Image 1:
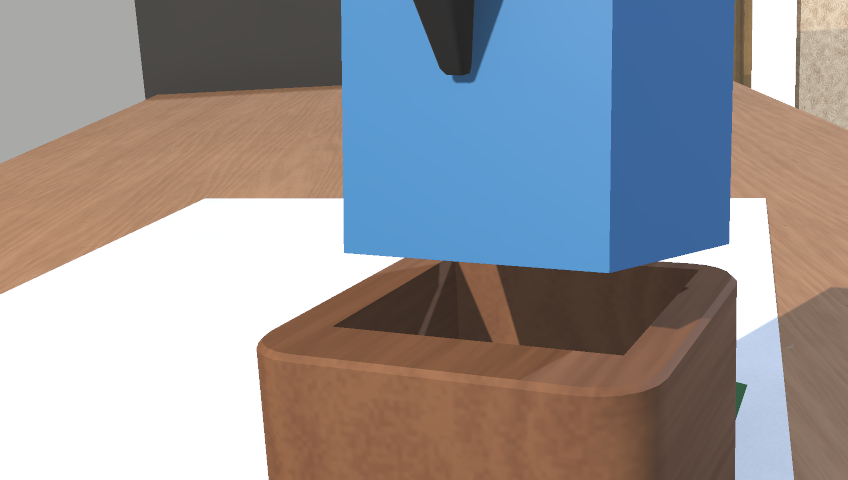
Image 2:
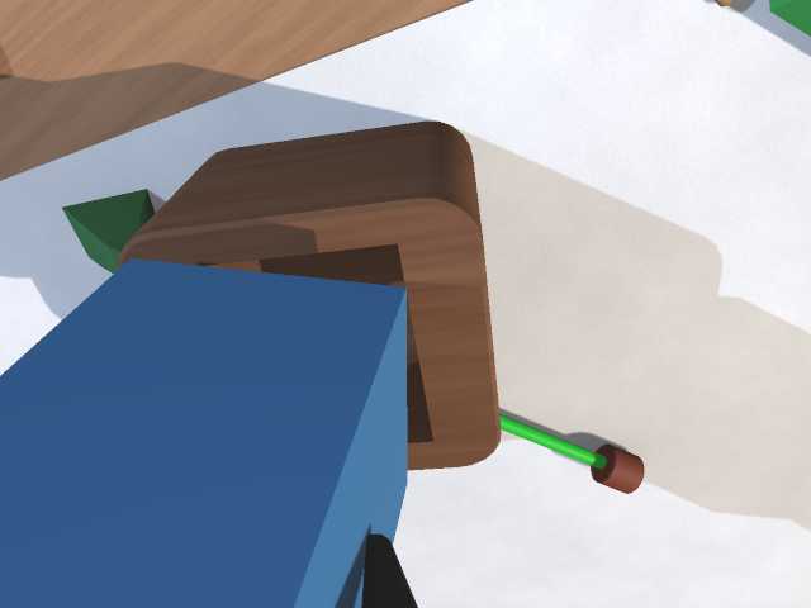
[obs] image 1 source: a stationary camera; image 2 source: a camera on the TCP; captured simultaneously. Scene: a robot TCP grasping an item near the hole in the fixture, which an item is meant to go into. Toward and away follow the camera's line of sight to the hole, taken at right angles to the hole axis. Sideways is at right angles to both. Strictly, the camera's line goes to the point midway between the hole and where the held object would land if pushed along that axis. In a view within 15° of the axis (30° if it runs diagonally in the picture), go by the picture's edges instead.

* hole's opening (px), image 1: (525, 296)
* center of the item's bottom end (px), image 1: (542, 248)
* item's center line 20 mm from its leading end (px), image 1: (543, 135)
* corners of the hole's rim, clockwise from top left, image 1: (332, 326), (454, 253), (699, 269), (623, 355)
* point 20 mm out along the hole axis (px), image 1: (522, 188)
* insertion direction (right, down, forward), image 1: [0.05, 0.97, 0.23]
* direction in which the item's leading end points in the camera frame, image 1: [0.00, 0.99, 0.10]
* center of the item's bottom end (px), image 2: (281, 380)
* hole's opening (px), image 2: (298, 364)
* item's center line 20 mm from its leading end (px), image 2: (239, 459)
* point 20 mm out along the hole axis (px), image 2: (275, 432)
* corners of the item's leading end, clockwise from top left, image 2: (131, 258), (406, 287), (407, 482), (190, 448)
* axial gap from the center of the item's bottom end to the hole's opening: 9.0 mm
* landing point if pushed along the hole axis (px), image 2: (291, 352)
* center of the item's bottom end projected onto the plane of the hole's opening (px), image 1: (543, 296)

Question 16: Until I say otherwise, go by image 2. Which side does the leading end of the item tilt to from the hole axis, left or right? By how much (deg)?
6.8° right

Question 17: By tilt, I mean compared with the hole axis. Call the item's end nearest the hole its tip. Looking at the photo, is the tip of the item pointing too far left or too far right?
It's pointing too far right.

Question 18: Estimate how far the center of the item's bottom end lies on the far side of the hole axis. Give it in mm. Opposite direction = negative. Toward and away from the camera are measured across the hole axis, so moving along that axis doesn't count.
-2.5

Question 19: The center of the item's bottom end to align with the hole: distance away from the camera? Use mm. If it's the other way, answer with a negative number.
2.5

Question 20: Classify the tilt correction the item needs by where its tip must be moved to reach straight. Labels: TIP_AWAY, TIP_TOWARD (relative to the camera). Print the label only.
TIP_AWAY

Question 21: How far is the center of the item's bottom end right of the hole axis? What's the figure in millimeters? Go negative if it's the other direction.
-2.1

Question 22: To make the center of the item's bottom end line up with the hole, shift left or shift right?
right

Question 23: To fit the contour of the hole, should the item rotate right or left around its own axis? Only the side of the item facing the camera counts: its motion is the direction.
left

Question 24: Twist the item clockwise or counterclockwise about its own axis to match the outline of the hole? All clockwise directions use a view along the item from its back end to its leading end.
counterclockwise

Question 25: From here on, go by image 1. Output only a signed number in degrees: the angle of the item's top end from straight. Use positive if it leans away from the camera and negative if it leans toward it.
8.0

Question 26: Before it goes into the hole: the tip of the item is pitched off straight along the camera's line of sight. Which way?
Toward the lens
